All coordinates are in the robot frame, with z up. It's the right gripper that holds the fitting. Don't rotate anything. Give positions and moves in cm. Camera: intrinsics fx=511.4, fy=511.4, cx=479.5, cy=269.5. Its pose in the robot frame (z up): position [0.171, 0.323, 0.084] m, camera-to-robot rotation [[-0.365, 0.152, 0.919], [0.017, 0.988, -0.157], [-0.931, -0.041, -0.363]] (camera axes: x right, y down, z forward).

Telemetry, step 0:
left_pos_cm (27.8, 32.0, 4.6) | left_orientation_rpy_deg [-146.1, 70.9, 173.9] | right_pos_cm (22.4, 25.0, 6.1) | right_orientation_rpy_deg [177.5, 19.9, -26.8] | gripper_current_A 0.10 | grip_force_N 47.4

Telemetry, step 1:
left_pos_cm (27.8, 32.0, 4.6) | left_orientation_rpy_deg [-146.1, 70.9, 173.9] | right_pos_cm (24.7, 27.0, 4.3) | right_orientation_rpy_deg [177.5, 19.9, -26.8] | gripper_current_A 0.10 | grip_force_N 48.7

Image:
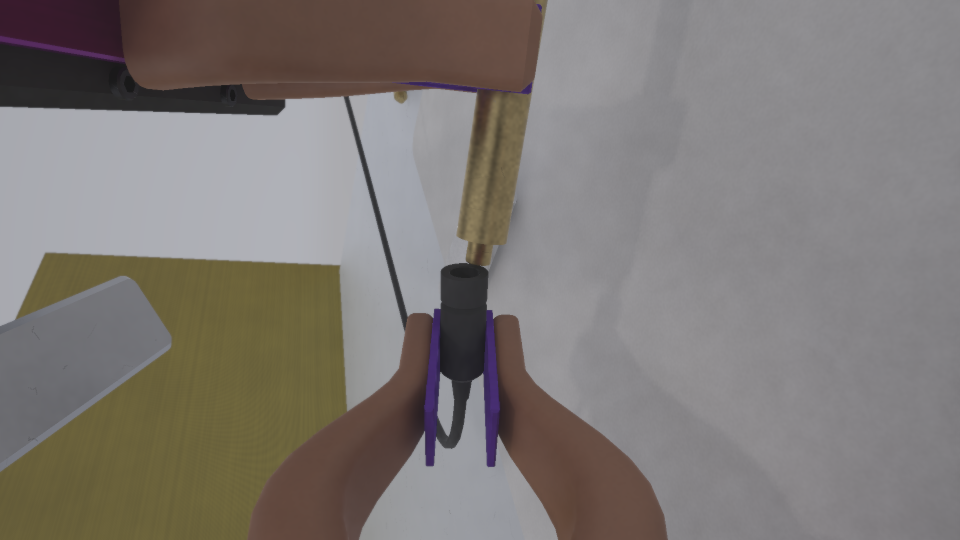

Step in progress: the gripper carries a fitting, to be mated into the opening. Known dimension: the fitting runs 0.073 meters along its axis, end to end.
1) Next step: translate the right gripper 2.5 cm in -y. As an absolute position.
(24.7, 24.5, 4.3)

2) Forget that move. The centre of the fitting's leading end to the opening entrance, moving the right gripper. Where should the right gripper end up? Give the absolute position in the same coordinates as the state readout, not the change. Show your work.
Now at (24.7, 27.0, 4.3)
Move by (0.0, 0.2, 0.3)
x: 24.7 + 0.0 = 24.7
y: 27.0 + 0.2 = 27.2
z: 4.3 + 0.3 = 4.6
Answer: (24.7, 27.2, 4.6)

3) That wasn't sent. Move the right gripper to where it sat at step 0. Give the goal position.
(22.4, 25.0, 6.1)
